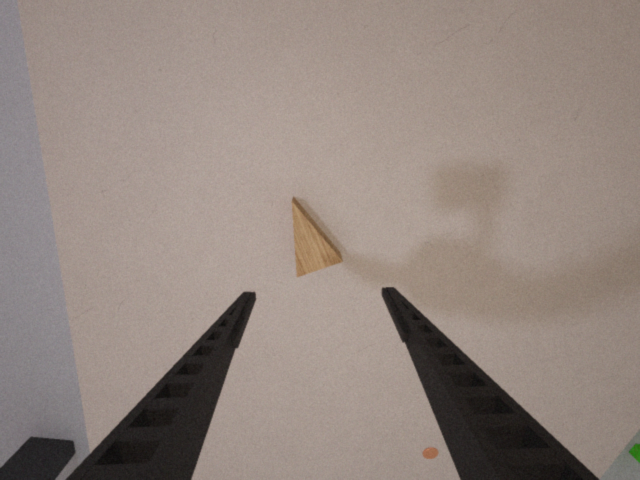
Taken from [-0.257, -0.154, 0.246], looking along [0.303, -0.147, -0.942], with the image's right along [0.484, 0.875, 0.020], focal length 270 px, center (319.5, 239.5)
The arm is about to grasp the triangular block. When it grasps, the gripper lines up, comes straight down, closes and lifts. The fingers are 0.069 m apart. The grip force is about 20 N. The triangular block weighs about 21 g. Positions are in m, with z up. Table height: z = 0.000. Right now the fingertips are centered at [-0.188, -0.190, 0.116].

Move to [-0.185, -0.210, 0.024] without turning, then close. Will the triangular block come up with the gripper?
No
